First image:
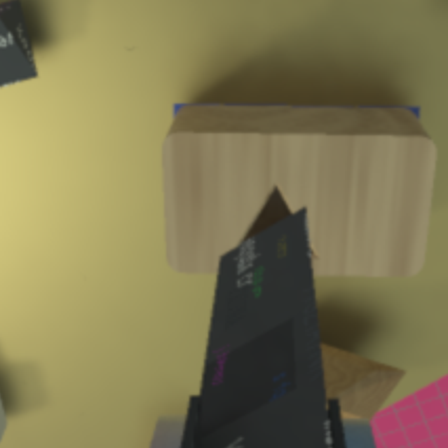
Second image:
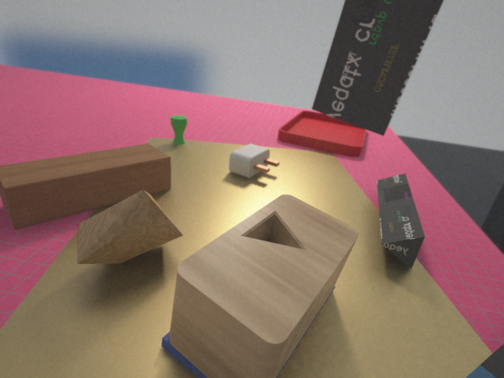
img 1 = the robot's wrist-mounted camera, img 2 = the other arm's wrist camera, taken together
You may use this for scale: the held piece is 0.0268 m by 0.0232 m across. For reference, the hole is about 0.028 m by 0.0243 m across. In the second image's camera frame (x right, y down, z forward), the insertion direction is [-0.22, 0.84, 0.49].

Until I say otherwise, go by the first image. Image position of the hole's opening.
(275, 232)
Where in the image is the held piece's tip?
(277, 254)
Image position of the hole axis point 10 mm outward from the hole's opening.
(275, 242)
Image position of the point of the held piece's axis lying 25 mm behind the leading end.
(277, 292)
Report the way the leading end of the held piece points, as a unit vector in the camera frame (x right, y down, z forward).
[0.02, -0.49, 0.87]
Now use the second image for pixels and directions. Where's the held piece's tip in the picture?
(352, 118)
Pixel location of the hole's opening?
(274, 231)
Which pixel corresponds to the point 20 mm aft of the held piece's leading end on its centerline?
(373, 61)
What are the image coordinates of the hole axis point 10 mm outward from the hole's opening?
(279, 214)
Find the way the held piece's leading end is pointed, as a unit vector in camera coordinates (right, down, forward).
[-0.22, 0.84, 0.49]
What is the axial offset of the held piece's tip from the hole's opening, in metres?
0.0632
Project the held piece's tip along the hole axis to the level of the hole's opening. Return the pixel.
(303, 248)
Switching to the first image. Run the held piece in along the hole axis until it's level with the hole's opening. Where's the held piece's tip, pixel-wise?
(276, 186)
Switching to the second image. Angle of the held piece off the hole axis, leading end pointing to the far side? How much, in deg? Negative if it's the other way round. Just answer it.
0
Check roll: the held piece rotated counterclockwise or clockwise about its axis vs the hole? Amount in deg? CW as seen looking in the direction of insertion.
28° clockwise
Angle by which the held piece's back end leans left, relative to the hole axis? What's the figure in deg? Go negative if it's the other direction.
0
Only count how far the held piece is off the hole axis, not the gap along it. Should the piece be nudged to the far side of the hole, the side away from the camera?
Yes
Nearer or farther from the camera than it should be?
nearer
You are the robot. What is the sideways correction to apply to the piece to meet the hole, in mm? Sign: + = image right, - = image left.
-15.3 mm
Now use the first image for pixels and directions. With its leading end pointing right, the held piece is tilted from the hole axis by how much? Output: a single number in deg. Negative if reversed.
0
